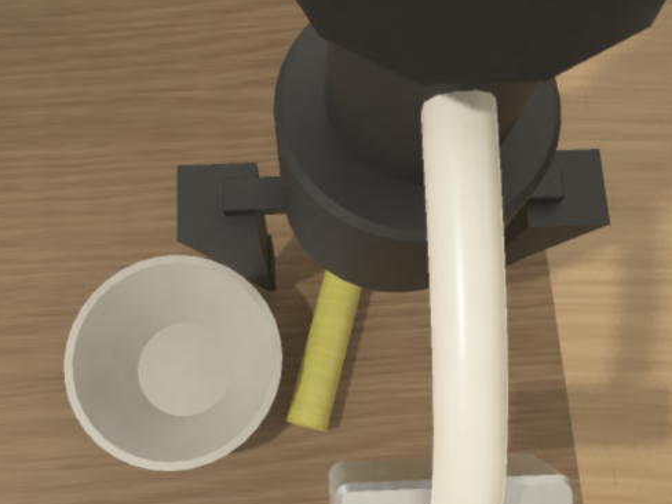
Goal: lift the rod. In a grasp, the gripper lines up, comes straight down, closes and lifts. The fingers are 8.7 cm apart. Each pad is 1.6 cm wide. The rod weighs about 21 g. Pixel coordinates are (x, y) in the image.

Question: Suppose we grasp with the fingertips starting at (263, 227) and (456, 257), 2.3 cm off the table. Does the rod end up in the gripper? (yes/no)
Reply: no
